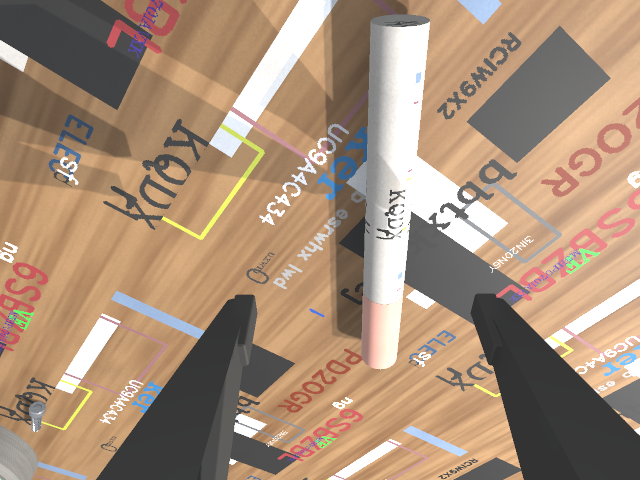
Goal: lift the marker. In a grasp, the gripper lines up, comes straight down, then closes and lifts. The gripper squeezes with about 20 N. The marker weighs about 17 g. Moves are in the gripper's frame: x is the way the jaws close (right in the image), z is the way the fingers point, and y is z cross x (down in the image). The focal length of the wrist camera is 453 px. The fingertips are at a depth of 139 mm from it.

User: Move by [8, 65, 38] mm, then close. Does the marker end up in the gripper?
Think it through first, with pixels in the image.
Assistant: Open fingertips: [299, 346] and [443, 346]
Their height above the table: 5 mm
Way in: clear.
The fingers overlap it by 11 mm from their tips.
Width at the pads: 15 mm
Once gripped, the pads press on it head-on.
Weight: about 17 g
Center of mass: [386, 230], 68 mm horizontally from the middle of where it's gripped
The pads can hold that.
Answer: Yes.
